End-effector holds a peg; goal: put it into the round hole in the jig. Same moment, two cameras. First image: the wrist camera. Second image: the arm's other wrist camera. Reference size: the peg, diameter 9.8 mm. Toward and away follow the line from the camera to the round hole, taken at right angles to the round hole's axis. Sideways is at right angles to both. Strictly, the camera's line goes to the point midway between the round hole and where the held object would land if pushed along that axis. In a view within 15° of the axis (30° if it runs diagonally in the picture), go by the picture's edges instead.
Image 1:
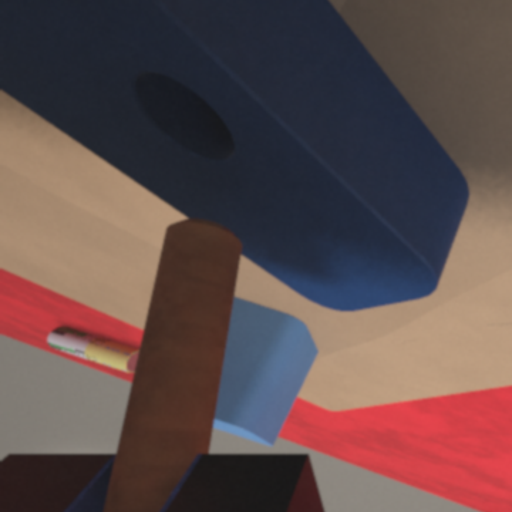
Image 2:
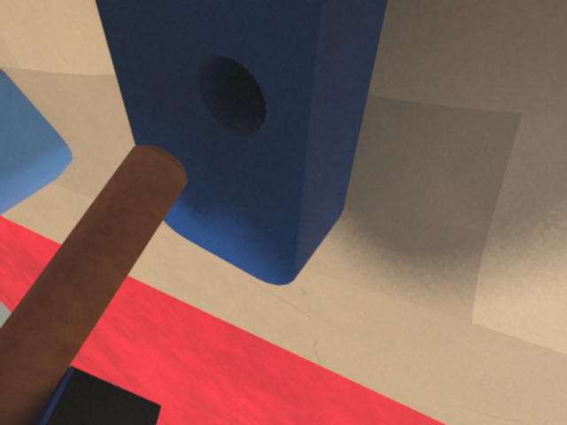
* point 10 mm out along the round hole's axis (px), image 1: (137, 175)

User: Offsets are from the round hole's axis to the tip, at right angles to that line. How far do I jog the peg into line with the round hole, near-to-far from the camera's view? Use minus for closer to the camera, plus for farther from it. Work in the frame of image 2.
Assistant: -13 mm

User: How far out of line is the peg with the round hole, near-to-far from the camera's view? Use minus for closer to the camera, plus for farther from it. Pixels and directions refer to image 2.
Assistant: +13 mm
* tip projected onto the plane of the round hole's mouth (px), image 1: (232, 196)
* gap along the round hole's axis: 7 mm

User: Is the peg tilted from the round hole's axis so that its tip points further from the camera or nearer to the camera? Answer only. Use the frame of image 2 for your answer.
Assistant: nearer

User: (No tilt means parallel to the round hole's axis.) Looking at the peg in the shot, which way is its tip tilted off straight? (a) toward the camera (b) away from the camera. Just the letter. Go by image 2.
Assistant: a
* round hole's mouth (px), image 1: (185, 121)
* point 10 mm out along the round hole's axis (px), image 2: (184, 132)
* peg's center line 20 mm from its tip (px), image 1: (182, 362)
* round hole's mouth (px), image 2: (230, 99)
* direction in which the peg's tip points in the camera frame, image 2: [0.43, -0.83, 0.37]
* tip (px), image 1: (207, 230)

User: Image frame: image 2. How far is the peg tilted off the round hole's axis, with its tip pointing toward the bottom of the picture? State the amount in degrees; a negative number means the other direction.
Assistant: -17

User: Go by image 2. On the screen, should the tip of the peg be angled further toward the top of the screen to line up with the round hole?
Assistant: No
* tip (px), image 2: (164, 159)
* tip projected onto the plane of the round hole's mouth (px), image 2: (194, 137)
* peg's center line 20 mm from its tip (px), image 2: (89, 269)

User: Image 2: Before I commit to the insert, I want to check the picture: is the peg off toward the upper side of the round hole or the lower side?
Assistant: It's off toward the lower side in the picture.
